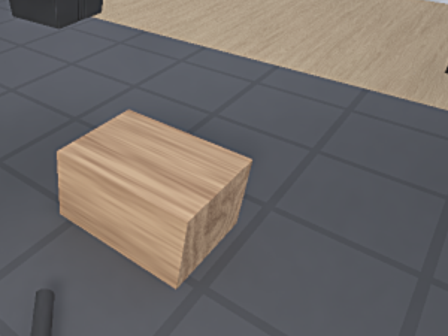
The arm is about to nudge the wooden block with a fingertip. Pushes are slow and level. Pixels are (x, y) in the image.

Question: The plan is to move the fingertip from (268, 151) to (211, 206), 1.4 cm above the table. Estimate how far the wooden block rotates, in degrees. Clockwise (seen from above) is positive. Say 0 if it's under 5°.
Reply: 39
